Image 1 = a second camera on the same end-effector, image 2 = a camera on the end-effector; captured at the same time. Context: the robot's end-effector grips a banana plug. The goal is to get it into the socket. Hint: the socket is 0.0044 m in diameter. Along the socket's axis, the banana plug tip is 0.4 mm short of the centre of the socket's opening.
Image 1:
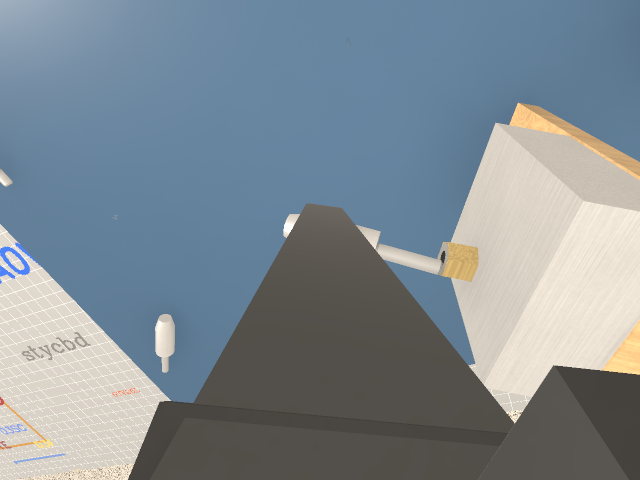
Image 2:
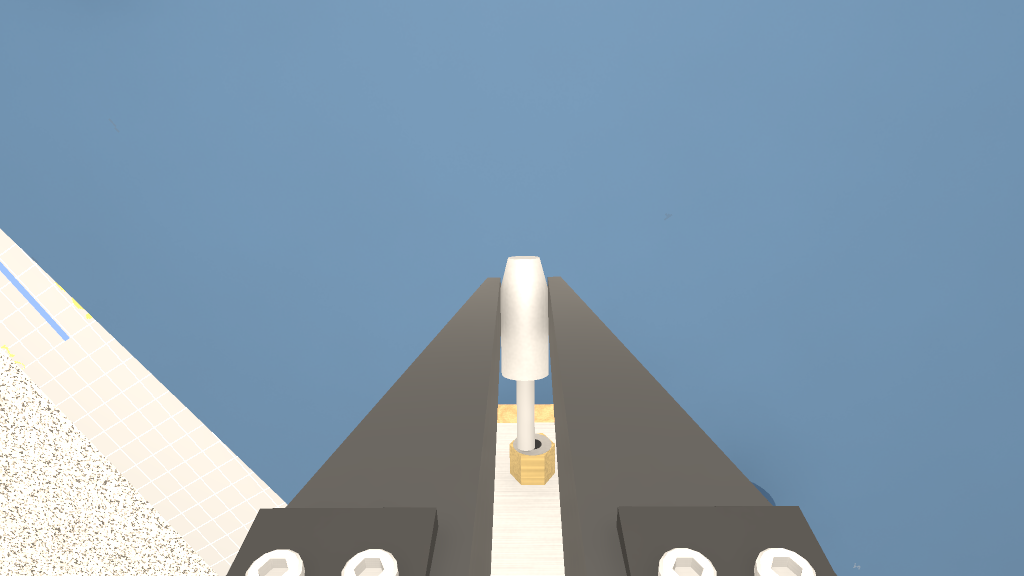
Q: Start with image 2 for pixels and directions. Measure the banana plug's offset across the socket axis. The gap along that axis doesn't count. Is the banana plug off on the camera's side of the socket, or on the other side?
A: the camera's side

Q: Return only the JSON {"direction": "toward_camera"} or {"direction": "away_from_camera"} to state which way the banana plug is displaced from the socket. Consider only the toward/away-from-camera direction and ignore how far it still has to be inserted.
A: {"direction": "toward_camera"}

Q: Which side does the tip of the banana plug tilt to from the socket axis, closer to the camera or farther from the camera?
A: Closer

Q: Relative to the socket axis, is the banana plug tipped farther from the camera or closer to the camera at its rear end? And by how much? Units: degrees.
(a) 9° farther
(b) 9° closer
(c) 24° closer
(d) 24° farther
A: a

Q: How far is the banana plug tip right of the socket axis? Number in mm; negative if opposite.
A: -1

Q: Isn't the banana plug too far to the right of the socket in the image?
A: No
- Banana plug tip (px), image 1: (441, 268)
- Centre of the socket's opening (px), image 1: (442, 258)
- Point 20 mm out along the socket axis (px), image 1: (370, 244)
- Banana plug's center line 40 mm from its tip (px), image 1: (300, 229)
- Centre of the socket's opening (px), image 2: (532, 444)
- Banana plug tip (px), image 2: (526, 449)
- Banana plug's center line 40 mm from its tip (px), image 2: (523, 275)
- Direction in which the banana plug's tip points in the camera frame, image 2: [0.02, 0.99, 0.16]
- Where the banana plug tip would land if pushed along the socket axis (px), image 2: (526, 450)
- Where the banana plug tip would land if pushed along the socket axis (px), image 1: (442, 268)

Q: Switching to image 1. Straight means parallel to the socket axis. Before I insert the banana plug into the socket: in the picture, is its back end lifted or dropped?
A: Lifted
